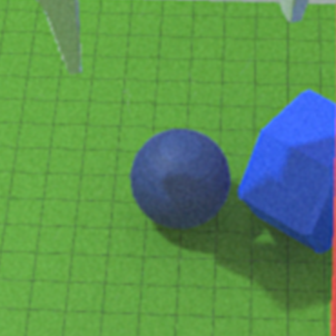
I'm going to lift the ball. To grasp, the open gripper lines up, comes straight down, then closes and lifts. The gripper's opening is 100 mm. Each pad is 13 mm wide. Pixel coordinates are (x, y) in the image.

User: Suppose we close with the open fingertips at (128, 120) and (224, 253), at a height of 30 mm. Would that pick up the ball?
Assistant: Yes.
